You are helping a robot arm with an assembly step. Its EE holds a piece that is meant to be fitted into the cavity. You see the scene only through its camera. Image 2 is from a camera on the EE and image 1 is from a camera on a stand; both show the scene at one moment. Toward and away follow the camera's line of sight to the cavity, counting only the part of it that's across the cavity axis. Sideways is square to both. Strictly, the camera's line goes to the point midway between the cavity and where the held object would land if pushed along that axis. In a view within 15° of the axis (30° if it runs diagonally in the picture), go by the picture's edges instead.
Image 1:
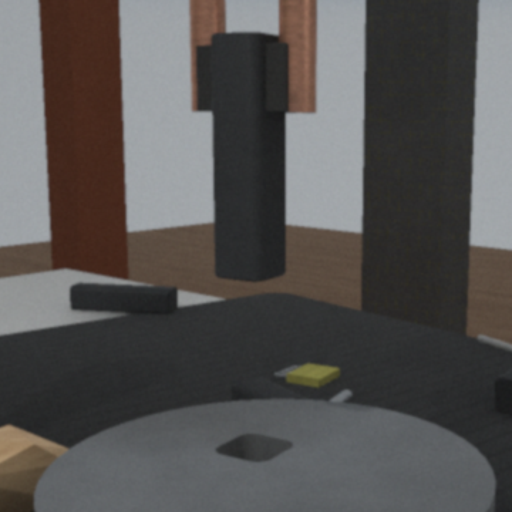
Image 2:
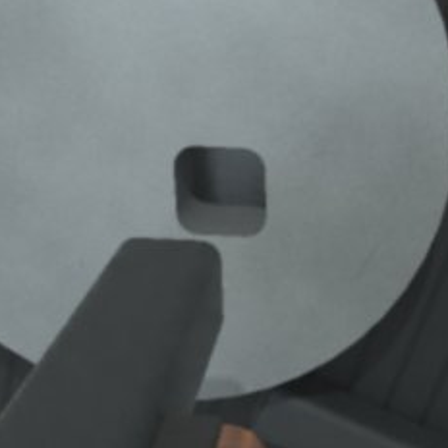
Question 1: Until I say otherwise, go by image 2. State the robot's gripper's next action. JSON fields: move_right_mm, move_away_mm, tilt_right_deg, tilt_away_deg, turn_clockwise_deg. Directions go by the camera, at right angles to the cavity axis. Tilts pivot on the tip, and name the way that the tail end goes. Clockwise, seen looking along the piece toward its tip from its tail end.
{"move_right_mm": 0.1, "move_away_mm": 0.9, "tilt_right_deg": 0, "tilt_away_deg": 0, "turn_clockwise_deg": 0}
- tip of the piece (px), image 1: (250, 276)
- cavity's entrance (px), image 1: (254, 447)
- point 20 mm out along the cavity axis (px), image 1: (254, 387)
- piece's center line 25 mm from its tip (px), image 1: (250, 195)
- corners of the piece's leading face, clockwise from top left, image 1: (213, 277), (245, 269), (286, 274), (256, 282)
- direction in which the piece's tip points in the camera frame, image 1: [-0.02, 0.98, 0.18]
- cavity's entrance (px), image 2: (220, 192)
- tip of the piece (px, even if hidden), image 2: (172, 285)
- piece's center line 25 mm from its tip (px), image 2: (139, 351)
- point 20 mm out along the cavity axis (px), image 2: (205, 221)
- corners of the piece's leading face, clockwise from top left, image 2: (122, 239), (217, 243), (220, 329), (129, 325)
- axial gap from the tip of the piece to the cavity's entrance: 0.056 m
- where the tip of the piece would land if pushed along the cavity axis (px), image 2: (221, 188)
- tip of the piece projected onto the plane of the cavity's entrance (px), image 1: (252, 447)
